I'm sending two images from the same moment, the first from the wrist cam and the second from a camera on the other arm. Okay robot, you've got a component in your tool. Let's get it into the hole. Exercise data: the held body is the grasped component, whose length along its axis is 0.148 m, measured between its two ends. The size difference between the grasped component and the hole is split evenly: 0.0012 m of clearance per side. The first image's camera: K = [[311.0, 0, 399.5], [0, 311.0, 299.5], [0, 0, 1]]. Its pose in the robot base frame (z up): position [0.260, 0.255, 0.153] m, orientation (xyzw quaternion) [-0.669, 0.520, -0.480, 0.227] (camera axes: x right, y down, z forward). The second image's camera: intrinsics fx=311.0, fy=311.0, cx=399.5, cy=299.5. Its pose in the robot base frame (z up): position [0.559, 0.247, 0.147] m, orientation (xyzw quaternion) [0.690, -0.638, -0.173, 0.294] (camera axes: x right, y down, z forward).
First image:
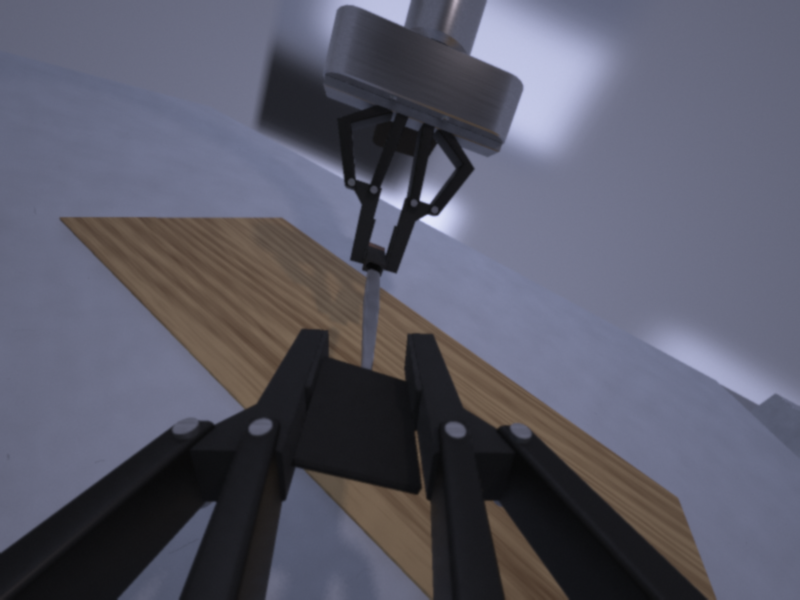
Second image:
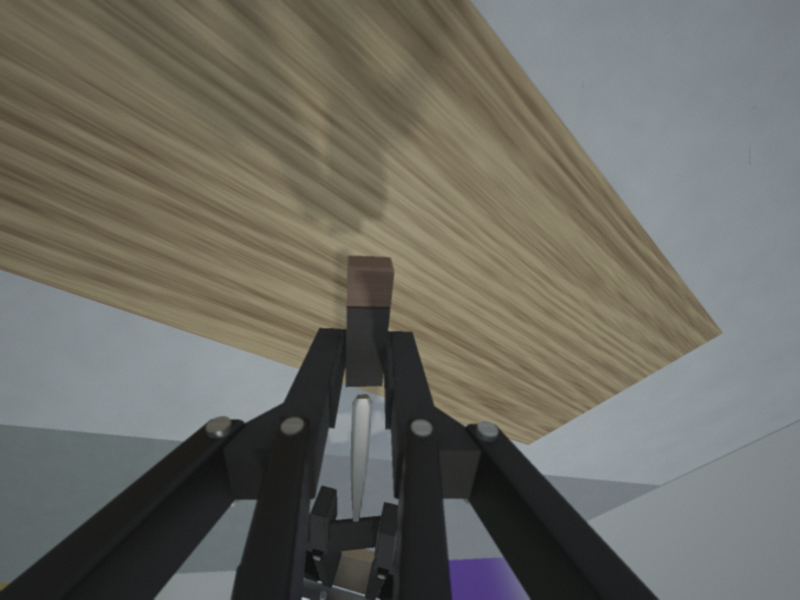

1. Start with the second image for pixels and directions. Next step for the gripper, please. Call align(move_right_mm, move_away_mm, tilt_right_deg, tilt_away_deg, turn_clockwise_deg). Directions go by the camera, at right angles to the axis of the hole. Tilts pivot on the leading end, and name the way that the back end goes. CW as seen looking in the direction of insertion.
align(-0.1, 0.4, 0, 0, 0)

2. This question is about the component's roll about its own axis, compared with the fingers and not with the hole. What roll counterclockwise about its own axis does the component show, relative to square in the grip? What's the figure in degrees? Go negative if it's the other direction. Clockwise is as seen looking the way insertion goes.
-18
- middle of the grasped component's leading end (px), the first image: [373, 272]
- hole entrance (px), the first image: [373, 267]
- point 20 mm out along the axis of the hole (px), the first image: [372, 277]
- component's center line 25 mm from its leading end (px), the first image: [372, 285]
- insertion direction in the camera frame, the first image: [-0.05, -0.39, 0.92]
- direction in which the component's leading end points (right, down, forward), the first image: [-0.06, -0.39, 0.92]
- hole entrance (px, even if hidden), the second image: [363, 377]
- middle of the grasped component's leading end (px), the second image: [362, 396]
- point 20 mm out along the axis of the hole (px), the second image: [361, 410]
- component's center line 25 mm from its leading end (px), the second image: [360, 434]
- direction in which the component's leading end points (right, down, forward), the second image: [0.10, -0.84, -0.53]
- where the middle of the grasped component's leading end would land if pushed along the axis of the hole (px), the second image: [363, 378]
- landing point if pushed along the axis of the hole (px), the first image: [373, 267]

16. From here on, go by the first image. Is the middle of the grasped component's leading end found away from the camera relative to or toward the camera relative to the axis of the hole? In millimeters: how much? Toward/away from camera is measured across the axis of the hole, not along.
0 mm

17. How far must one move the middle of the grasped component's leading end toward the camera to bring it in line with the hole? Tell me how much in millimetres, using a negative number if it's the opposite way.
0
